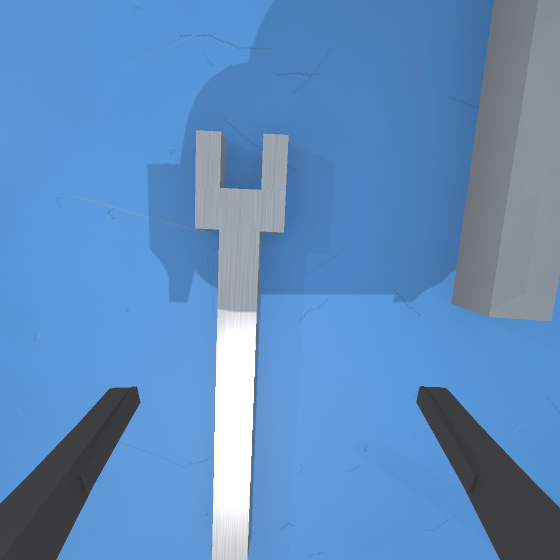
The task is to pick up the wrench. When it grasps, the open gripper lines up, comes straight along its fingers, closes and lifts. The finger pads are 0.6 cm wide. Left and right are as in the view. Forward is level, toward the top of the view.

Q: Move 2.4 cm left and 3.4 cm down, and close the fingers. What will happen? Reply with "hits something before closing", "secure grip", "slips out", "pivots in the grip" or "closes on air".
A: secure grip

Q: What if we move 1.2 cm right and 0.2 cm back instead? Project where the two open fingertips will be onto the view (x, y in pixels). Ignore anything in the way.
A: [182, 401] and [459, 401]

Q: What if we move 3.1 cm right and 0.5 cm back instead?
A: [246, 408] and [522, 408]
